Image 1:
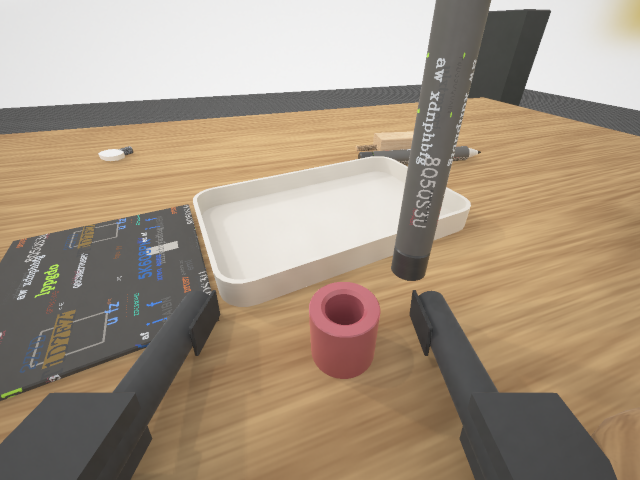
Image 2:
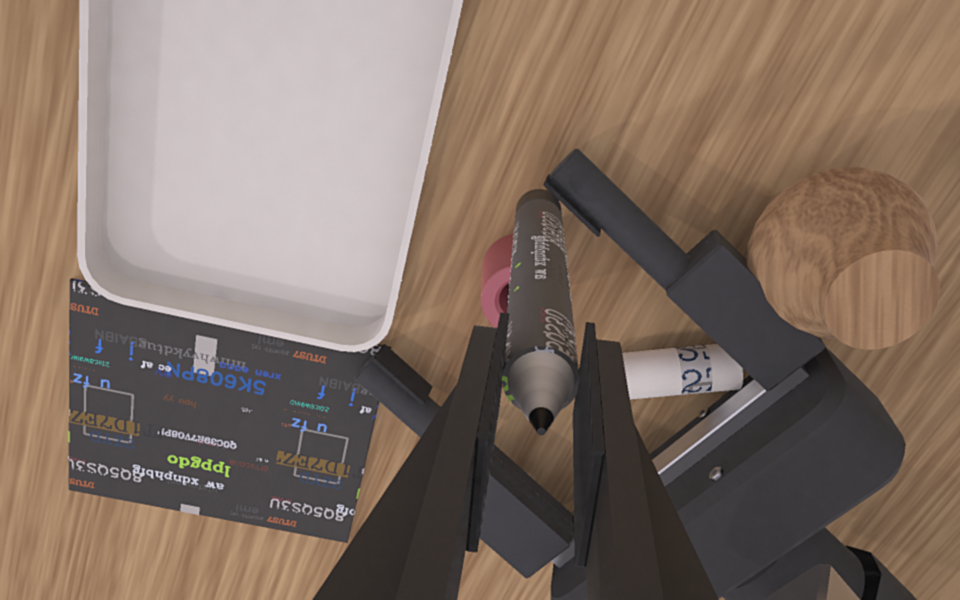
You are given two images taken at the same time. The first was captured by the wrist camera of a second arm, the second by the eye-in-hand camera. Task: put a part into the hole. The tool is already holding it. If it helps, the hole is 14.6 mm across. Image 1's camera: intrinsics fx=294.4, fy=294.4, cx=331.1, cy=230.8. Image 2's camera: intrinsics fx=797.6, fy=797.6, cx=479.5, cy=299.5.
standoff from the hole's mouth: 0.7 mm
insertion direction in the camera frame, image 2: [0.02, -0.46, 0.89]
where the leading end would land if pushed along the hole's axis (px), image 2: (538, 209)
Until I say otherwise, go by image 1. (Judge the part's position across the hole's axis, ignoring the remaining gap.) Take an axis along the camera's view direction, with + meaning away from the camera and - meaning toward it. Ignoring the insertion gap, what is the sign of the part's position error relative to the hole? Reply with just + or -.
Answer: +
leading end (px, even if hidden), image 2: (538, 210)
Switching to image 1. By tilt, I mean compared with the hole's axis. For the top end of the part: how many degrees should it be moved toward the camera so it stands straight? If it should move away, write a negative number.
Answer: +6°
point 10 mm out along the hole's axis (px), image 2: (522, 316)
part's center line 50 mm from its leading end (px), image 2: (539, 266)
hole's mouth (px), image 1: (344, 306)
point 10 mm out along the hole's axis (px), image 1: (345, 286)
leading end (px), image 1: (407, 272)
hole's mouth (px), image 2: (521, 301)
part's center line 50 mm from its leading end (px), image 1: (432, 151)
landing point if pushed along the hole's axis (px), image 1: (407, 273)
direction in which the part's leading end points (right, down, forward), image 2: [0.06, -0.38, 0.92]
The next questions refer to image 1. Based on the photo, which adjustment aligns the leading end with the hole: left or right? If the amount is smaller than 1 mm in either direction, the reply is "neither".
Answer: left
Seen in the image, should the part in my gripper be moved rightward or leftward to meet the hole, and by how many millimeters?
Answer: Leftward, 22.3 mm
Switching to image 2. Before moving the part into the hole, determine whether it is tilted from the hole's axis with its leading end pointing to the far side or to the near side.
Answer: far side
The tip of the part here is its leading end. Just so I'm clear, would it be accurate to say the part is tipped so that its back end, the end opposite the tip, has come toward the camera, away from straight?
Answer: Yes
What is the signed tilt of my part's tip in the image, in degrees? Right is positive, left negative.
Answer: 2°
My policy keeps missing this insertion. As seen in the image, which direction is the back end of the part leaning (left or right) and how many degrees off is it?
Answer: Left, 2 degrees
